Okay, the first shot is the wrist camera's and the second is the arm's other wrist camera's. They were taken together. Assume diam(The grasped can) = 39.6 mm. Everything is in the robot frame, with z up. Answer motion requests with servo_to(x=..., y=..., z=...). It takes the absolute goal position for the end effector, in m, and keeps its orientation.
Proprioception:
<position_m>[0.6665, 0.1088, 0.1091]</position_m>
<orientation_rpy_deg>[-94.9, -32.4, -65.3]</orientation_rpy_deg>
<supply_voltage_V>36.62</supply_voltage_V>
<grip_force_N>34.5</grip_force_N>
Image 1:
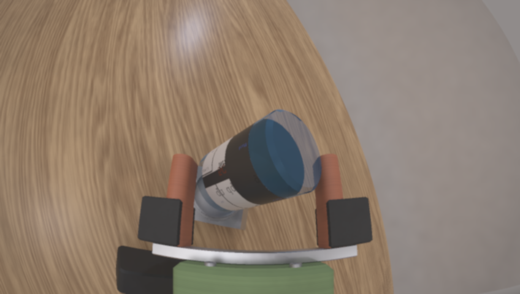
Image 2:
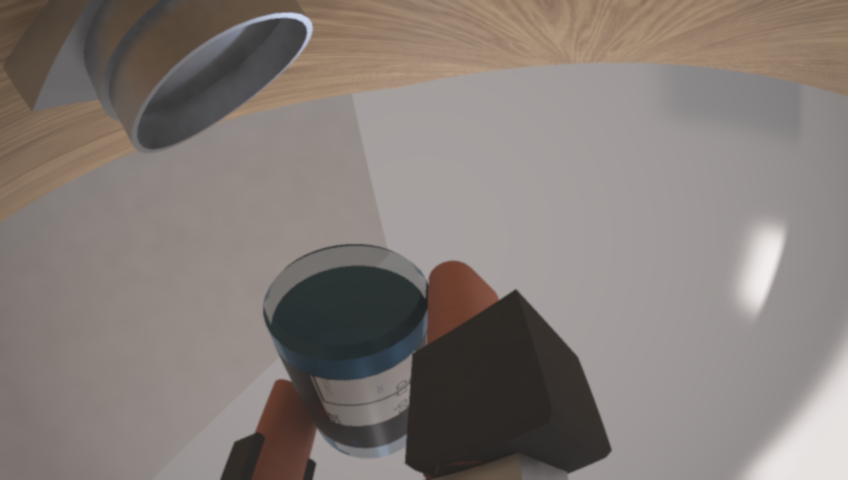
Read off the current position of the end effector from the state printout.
[0.6665, 0.1088, 0.1091]
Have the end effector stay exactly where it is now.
servo_to(x=0.6665, y=0.1088, z=0.1091)
